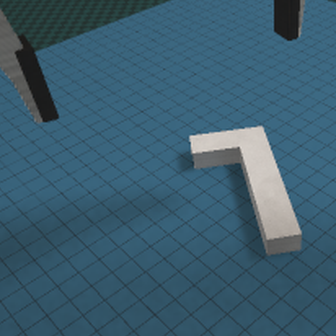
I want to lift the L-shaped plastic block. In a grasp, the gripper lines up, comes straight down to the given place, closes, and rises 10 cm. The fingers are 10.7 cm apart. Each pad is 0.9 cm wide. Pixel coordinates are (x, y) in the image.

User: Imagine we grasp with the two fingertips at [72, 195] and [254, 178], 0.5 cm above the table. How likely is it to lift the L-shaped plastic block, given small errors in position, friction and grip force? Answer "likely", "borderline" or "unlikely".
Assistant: unlikely
